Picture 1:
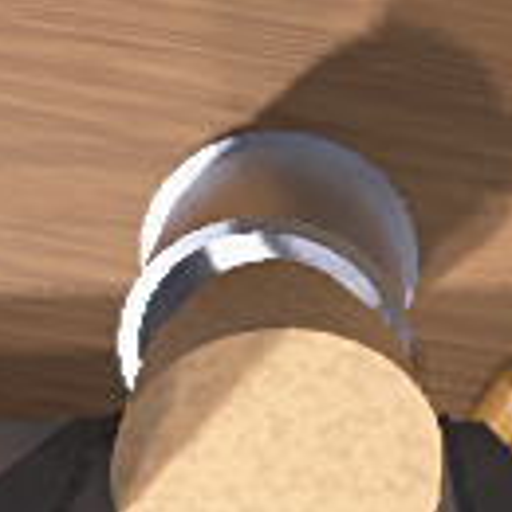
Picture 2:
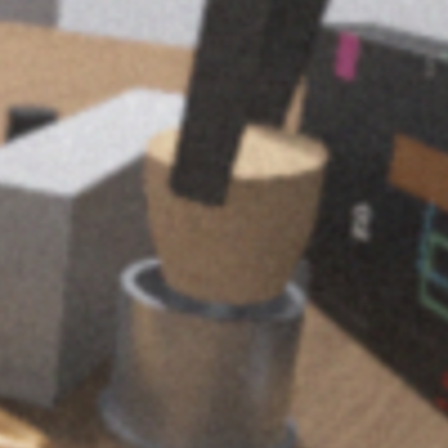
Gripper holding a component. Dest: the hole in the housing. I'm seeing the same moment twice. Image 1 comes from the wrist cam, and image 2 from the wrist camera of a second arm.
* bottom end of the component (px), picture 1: (271, 347)
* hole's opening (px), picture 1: (265, 351)
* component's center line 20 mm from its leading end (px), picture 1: (278, 454)
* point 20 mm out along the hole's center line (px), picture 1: (249, 451)
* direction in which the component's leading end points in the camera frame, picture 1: [-0.10, -0.37, 0.92]
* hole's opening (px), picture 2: (212, 288)
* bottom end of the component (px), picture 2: (224, 277)
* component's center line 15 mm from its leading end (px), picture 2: (230, 195)
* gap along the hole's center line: 2.7 mm
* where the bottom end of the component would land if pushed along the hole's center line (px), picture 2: (222, 292)
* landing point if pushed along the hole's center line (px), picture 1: (272, 335)
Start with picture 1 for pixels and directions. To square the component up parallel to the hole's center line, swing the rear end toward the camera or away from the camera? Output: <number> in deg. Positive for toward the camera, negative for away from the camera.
+1
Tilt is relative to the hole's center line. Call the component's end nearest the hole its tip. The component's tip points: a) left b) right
a
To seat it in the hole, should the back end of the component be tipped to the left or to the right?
left
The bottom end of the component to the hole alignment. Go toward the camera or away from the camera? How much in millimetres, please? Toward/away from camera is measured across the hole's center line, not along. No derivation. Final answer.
away, 2.0 mm
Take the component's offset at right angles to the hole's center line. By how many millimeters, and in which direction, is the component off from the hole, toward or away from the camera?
2.0 mm toward the camera
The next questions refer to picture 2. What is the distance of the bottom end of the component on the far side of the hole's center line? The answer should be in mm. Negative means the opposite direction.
-1.2
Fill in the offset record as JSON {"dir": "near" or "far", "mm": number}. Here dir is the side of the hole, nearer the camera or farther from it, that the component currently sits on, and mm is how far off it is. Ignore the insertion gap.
{"dir": "near", "mm": 1.2}
